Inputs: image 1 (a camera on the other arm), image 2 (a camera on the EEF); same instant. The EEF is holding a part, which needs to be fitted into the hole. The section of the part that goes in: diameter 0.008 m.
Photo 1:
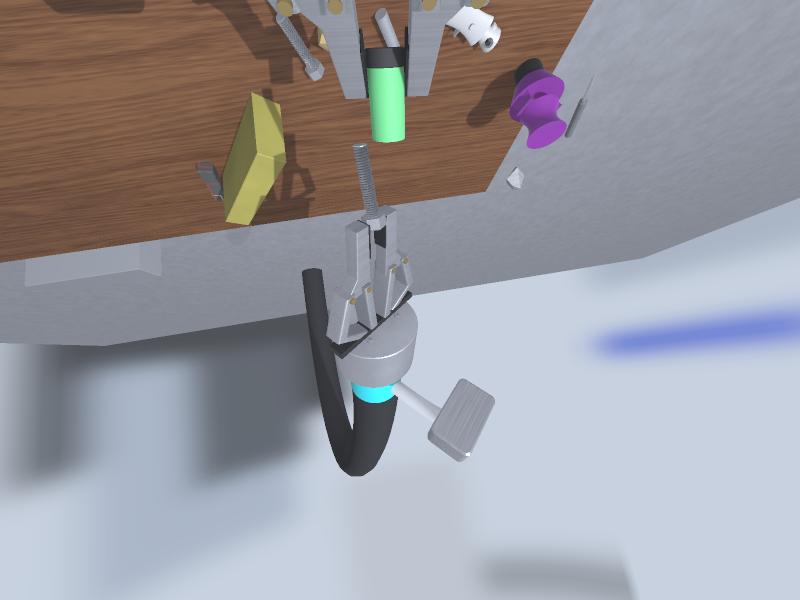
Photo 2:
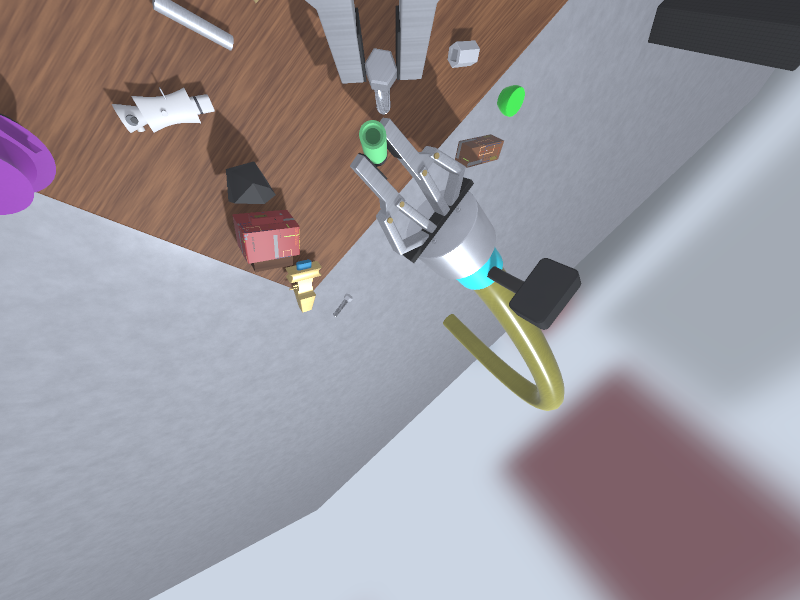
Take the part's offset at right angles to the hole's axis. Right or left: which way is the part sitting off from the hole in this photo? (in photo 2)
right

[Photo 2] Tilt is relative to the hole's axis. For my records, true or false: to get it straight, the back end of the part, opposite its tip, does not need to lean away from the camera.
False

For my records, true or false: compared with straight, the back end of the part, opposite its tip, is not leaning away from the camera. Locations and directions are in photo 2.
True

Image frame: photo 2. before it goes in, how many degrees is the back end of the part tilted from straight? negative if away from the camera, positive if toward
+6.8°

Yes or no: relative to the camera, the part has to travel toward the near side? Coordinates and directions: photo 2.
Yes

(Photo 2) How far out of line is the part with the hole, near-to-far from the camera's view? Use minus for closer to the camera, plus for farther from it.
+12.9 mm
